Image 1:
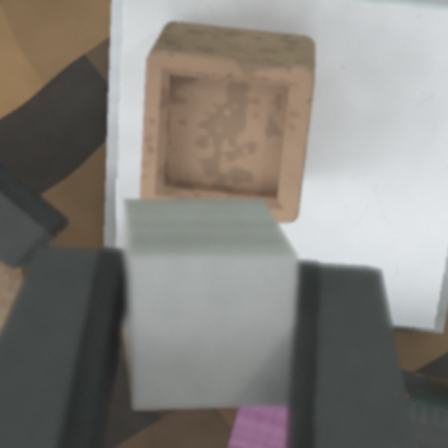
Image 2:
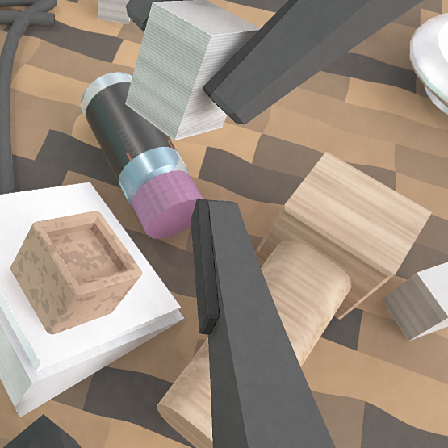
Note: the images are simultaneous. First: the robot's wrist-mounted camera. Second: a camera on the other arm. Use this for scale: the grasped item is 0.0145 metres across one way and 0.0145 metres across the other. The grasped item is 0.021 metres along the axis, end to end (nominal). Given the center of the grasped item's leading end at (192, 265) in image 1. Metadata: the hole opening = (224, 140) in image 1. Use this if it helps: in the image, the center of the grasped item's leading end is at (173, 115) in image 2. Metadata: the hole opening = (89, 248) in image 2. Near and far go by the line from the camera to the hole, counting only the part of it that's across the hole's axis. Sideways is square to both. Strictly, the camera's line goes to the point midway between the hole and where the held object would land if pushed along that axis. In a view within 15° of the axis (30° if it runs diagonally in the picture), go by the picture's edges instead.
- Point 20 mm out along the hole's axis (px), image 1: (212, 190)
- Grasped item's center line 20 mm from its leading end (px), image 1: (213, 331)
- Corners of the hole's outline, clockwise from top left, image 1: (169, 76), (289, 89), (277, 201), (162, 189)
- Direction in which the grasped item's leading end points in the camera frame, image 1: [-0.16, -0.34, 0.92]
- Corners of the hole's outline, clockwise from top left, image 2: (47, 229), (96, 219), (129, 266), (80, 280)
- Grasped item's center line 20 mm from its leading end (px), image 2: (206, 18)
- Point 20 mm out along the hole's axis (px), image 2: (123, 195)
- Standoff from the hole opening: 43.7 mm
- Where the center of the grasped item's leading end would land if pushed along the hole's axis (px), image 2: (87, 248)
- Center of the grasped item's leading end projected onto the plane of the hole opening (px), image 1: (224, 137)
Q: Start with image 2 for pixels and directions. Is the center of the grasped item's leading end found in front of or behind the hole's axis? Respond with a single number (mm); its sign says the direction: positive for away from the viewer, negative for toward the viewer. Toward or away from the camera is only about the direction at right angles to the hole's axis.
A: -0.4
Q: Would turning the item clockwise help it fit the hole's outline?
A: Yes.
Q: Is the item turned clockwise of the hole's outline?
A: No.
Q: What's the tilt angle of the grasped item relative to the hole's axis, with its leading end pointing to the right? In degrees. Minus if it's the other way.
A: 13
